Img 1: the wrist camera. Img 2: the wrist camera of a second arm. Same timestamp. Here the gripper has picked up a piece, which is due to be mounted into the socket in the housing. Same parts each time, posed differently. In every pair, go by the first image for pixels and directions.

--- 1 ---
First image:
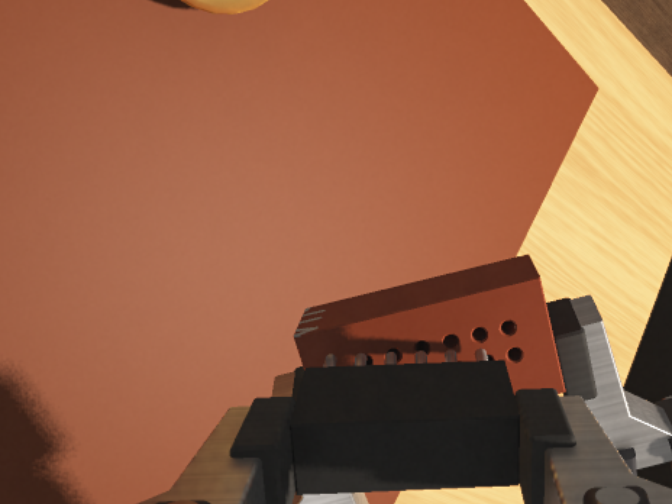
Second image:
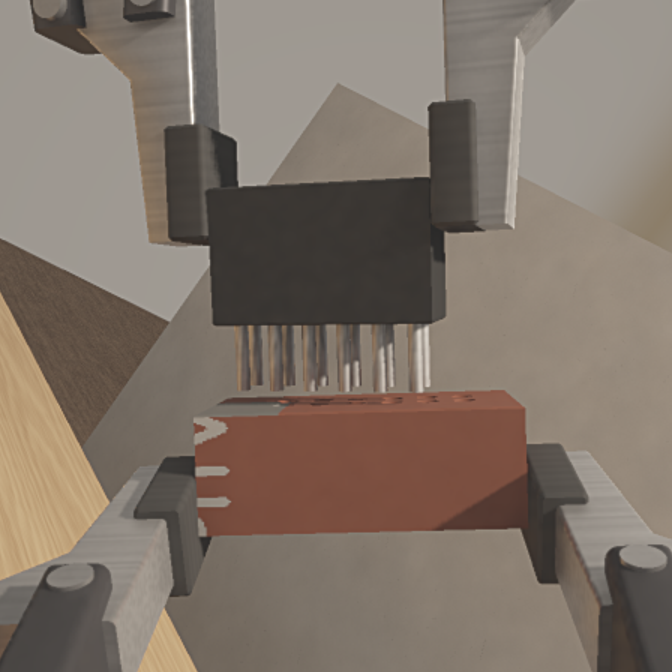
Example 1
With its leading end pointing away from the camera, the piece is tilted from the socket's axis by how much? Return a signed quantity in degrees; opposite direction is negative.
-3
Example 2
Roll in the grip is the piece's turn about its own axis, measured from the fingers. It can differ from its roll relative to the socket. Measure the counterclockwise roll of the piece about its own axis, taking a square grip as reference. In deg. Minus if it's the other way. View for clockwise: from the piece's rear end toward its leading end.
0
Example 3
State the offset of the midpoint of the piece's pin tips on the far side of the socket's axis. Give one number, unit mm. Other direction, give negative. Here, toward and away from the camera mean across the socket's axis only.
1

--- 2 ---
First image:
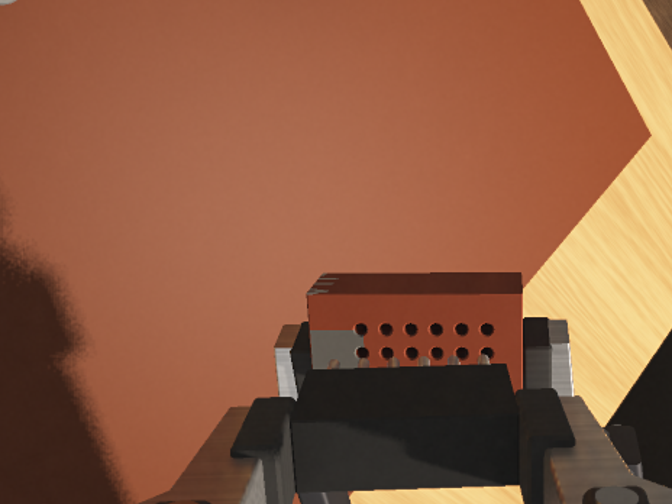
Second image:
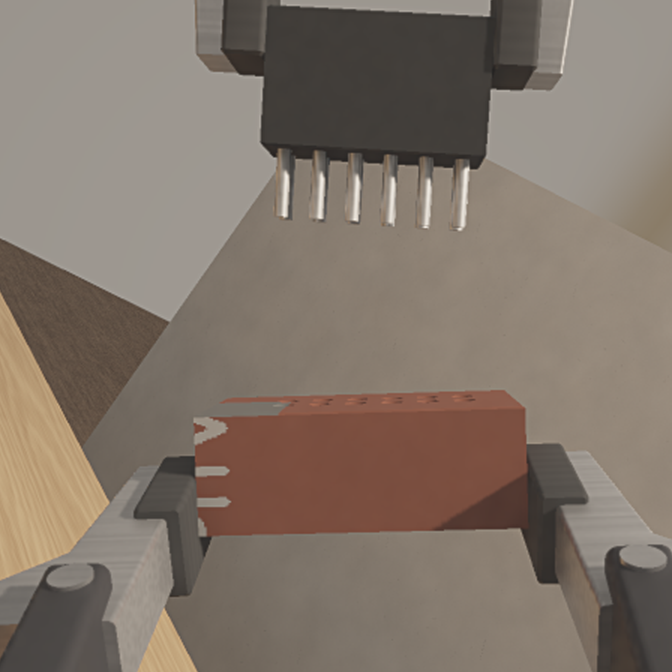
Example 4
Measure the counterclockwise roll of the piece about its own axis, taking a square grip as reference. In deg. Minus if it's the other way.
0
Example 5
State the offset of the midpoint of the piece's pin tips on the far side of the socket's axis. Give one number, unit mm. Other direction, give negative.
-3
